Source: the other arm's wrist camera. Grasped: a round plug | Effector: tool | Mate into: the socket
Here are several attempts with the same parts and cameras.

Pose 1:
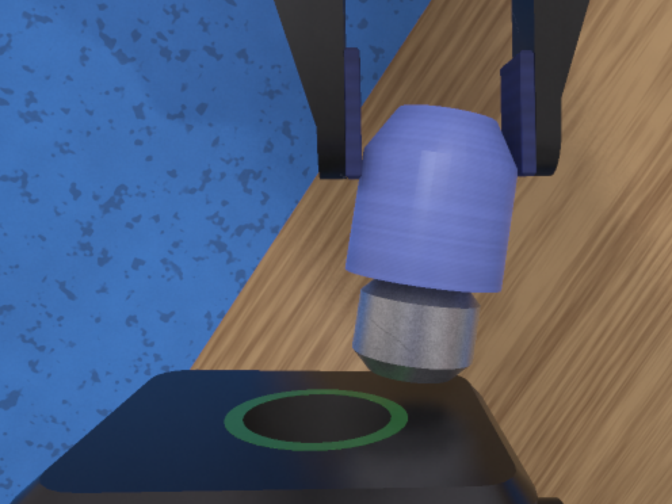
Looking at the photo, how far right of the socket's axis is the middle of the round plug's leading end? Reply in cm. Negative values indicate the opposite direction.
1.24
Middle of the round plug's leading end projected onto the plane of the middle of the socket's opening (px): (408, 393)

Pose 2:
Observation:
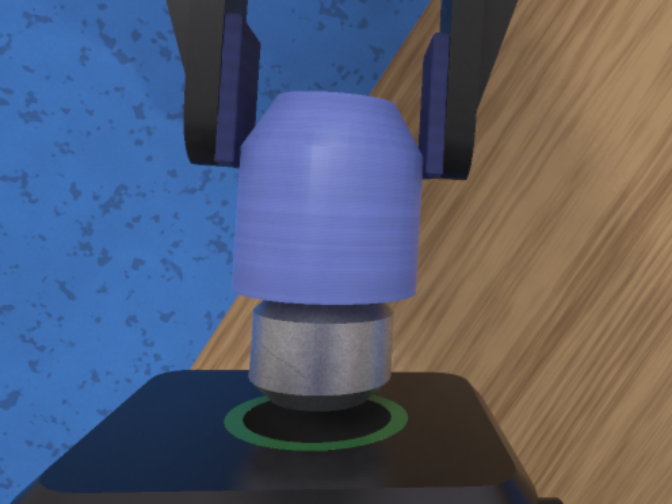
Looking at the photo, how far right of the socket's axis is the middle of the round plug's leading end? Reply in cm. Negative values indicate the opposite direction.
0.00
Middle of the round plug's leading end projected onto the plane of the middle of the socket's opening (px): (318, 416)
